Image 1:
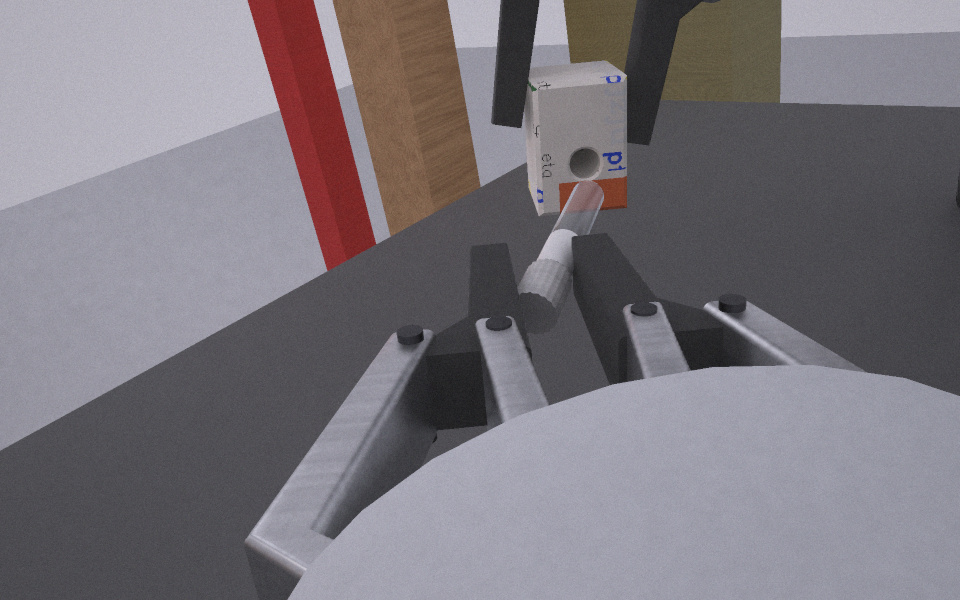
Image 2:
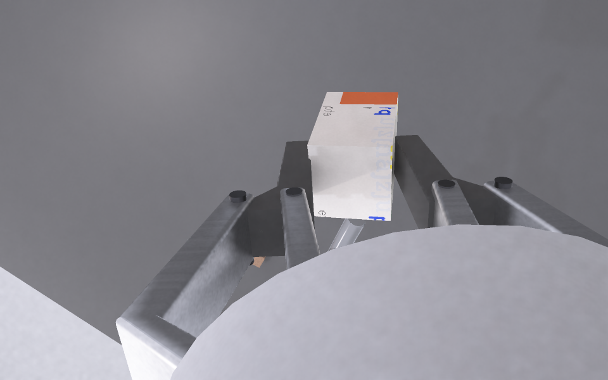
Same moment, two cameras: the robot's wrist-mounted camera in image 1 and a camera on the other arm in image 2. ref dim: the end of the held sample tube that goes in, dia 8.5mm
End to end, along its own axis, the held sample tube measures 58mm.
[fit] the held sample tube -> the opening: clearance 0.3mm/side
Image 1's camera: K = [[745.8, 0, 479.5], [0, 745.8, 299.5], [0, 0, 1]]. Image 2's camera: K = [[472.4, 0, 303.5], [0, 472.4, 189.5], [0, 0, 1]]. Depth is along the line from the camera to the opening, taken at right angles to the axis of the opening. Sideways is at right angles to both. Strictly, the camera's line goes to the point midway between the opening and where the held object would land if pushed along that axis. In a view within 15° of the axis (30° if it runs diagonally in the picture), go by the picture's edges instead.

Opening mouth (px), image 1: [585, 164]
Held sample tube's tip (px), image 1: [588, 193]
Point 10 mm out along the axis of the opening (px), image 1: [591, 173]
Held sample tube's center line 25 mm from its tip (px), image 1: [567, 238]
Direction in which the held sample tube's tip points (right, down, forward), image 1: [0.32, -0.54, 0.78]
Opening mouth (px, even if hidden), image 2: [361, 181]
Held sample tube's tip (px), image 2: [356, 218]
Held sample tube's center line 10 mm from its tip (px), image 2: [348, 232]
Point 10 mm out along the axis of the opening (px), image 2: [361, 201]
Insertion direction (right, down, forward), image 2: [-0.09, -0.80, -0.59]
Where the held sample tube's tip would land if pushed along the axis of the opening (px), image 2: [355, 178]
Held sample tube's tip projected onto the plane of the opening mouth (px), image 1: [576, 172]
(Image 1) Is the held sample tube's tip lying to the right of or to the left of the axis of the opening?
Left
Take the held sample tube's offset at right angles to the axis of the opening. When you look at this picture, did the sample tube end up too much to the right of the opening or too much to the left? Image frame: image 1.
left
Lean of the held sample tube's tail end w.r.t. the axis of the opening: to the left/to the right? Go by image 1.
Left
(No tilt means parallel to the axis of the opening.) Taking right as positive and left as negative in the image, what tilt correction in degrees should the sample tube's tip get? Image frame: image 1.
-22.8°
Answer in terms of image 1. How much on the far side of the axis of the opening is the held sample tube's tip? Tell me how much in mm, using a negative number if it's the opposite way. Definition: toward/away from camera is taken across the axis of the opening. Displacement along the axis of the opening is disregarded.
0.5
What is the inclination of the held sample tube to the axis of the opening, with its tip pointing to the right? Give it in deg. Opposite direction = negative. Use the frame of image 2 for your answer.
20.8
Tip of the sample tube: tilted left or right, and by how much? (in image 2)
Right by 20.8°
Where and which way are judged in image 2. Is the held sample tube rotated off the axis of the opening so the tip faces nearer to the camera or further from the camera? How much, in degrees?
10.5 degrees nearer
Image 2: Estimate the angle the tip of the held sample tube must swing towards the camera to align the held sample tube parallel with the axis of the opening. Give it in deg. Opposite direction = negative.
-10.5
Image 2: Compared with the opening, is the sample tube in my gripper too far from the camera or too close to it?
It's too far from the camera.
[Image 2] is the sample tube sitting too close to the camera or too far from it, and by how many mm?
too far from the camera, 2.4 mm
